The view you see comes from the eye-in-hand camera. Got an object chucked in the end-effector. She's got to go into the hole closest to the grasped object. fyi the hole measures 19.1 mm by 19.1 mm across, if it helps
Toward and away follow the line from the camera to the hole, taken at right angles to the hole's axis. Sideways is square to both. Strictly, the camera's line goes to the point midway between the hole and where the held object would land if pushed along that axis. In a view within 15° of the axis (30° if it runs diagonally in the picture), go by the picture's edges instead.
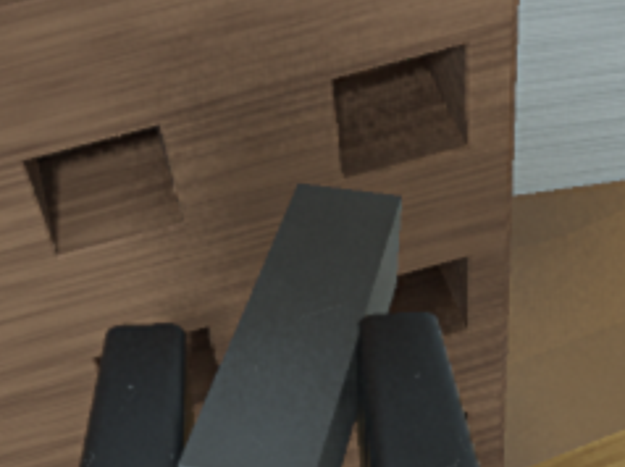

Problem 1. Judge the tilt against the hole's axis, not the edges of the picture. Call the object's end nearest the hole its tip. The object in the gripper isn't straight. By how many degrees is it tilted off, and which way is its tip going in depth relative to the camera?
21°, tip away from the camera
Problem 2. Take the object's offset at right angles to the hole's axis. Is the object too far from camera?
Yes
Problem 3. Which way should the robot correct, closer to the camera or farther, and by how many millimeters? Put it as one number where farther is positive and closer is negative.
-2 mm
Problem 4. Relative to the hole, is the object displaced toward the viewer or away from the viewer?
Away from the viewer
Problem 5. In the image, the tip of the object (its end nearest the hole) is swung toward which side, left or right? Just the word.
right
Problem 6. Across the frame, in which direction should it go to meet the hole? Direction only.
right
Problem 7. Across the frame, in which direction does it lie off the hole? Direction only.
left
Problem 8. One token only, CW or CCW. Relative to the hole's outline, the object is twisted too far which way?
CW
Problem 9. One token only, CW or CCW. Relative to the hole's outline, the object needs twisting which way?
CCW
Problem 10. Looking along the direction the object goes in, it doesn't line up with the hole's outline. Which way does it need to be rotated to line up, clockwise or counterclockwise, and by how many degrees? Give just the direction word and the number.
counterclockwise 6
